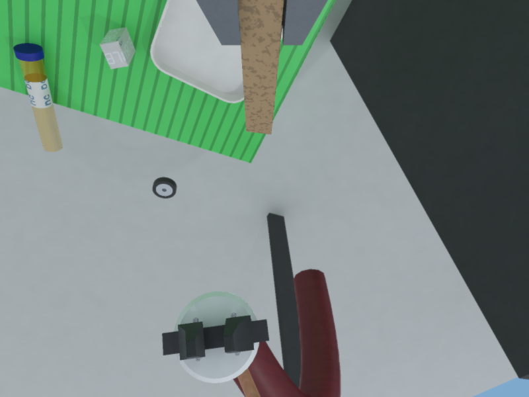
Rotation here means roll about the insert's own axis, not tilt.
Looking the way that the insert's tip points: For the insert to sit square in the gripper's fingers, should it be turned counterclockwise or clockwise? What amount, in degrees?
counterclockwise, 7°
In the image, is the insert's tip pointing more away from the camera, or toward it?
away
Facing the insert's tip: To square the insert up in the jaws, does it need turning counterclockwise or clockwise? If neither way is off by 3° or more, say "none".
clockwise
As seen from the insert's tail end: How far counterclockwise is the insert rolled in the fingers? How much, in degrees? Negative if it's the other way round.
-7
